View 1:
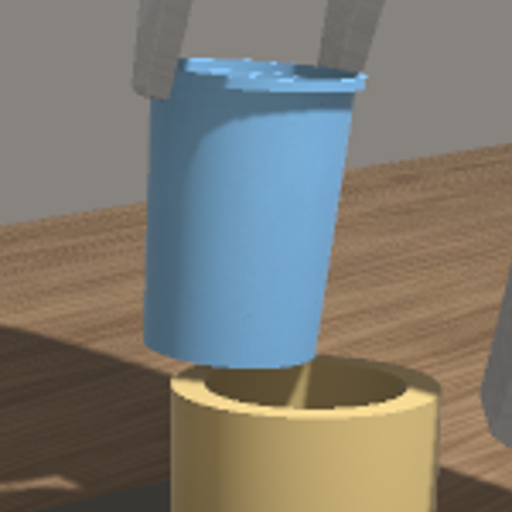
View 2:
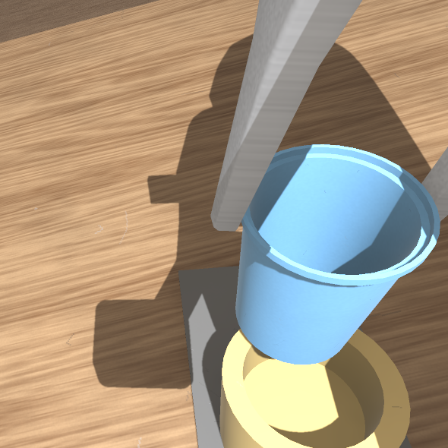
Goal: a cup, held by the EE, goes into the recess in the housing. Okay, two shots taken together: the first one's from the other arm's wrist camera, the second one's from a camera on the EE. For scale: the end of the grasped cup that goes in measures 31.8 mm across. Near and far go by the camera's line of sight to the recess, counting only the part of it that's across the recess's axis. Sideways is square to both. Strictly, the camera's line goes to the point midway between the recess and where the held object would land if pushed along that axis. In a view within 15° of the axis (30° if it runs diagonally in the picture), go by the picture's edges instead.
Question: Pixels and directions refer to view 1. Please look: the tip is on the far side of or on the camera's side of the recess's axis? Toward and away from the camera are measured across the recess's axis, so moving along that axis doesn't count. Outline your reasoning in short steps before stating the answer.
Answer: View 1: tip at (228, 345), recess at (304, 383)
View 2: tip at (290, 313), recess at (309, 381)
Let g be the gap along the axis, d the offset away from view 1's camera, and s the offset to the right in view 1
s ≈ -13.7 mm
In view 1 it looks 6.7 mm out along the axis: 0.97 g + 0.24 d + 0.01 s = 6.7
In view 2 it looks 16.2 mm out along the axis: 0.45 g + 0.88 d - 0.17 s = 16.2
Solving: g = 3.6 mm, d = 13.9 mm
Answer: far side
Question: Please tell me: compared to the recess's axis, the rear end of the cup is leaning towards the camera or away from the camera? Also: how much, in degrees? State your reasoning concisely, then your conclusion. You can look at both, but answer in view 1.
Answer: If it were straight, the cup would be seen about 78° from end-on
It's seen about 76° from end-on
Its rear end leans 78 - 76 = 2° towards the camera, so its tip points away from the camera
Answer: 2 degrees towards
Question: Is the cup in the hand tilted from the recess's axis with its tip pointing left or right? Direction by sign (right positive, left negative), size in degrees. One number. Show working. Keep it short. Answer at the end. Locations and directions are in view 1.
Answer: Tip at (228, 345)
50 mm back along its center line: (253, 71)
If it were straight, that would be at (232, 70)
The difference has a component of 21.0 px right
At about 5.71 px/mm, that's 21.0 / 5.71 = 3.7 mm
Its rear end leans asin(3.7 / 50) = 4° that way, so its tip points left
Answer: -4
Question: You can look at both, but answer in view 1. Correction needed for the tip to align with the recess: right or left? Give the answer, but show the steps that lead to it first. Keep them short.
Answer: Tip at (228, 345), recess at (304, 383)
Gap along the axis ≈ 3.5 mm
Pushed straight in, it lands at (228, 364)
Its miss has a component of 76.5 px left
Scale that way ≈ 5.59 px/mm
Offset = 76.5 / 5.59 = 13.7 mm
Answer: right
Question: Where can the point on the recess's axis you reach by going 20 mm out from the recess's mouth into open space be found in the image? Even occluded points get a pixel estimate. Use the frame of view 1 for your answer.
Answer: (307, 271)
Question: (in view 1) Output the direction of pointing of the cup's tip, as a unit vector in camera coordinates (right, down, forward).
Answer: [-0.05, 0.96, 0.29]
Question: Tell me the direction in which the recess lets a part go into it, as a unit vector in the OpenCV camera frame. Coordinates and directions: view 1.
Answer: [0.02, 0.97, 0.25]
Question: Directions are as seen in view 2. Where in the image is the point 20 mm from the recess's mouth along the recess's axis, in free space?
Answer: (322, 346)
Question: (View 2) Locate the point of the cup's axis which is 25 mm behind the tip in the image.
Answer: (308, 268)
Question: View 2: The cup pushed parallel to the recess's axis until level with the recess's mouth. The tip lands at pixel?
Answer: (288, 320)
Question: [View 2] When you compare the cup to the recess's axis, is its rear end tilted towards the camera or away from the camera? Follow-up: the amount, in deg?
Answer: 3 degrees towards
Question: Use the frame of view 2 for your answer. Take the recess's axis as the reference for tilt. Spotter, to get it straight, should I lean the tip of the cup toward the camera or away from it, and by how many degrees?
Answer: Toward the camera, 3°
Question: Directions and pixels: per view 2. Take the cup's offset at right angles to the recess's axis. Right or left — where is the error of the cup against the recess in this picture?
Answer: Left
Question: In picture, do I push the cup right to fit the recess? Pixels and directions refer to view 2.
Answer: Yes
